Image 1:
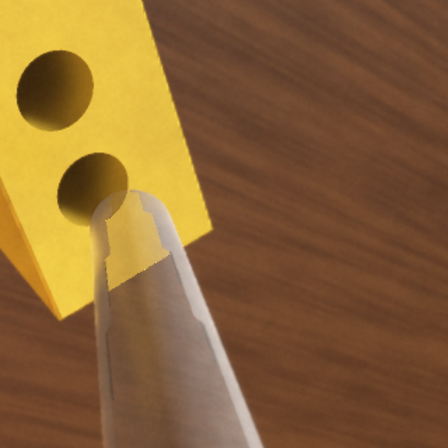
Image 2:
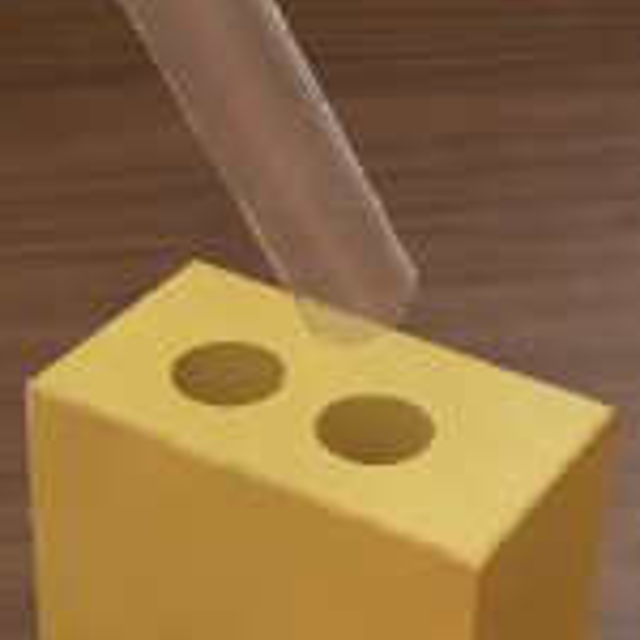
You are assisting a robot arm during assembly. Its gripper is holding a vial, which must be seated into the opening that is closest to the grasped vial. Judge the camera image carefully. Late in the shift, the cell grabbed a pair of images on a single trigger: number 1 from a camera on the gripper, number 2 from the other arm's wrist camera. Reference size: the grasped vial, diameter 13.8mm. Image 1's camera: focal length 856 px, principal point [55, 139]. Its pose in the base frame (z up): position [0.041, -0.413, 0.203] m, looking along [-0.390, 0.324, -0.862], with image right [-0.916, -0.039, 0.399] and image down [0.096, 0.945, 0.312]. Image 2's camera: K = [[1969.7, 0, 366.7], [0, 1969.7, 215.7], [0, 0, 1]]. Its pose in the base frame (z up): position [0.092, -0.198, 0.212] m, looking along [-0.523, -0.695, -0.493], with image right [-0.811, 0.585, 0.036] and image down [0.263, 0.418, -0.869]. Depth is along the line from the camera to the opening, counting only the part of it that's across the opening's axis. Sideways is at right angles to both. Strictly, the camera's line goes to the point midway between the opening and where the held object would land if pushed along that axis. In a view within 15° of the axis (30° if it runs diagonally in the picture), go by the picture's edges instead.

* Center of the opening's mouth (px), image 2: [374, 428]
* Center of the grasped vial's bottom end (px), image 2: [365, 305]
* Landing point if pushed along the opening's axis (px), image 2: [359, 431]
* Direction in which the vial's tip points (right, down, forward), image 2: [0.39, 0.73, 0.57]
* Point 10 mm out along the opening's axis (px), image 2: [377, 359]
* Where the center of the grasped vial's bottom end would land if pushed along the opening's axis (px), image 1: [84, 189]
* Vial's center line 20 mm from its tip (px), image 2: [295, 178]
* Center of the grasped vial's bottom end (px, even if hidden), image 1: [130, 228]
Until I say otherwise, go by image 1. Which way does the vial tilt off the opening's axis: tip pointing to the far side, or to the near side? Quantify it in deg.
24° to the far side
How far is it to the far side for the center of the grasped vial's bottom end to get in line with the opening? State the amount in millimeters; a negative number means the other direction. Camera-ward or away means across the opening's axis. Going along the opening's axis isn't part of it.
1.7
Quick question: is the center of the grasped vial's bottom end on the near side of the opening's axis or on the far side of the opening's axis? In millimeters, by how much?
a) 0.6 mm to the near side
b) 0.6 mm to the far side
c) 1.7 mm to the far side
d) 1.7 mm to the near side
d
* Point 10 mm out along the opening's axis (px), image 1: [118, 210]
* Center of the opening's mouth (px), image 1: [93, 189]
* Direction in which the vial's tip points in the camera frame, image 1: [0.02, -0.19, 0.98]
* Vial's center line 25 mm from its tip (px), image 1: [142, 281]
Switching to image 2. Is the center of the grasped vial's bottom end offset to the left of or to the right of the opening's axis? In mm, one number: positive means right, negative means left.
-1.7
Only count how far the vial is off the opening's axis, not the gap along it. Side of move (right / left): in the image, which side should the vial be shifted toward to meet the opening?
Right
